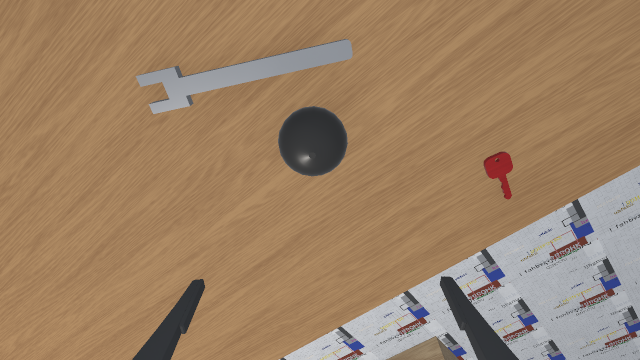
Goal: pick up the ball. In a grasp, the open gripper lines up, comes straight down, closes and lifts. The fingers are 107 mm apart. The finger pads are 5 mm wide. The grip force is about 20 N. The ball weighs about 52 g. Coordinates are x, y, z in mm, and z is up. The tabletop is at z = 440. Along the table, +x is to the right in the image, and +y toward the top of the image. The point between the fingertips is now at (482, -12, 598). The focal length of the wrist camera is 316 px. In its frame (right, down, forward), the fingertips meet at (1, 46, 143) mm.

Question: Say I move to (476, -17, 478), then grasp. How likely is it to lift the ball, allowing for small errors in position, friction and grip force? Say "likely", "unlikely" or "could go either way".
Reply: unlikely

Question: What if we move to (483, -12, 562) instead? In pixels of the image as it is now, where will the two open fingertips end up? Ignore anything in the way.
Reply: (227, 233) and (419, 231)

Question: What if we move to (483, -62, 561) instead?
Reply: (237, 297) and (406, 295)

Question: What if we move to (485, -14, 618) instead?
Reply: (196, 323) and (462, 320)

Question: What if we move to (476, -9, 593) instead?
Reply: (193, 271) and (424, 268)

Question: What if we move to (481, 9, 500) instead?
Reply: (242, 156) and (395, 154)

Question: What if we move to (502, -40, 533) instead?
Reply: (272, 241) and (429, 239)
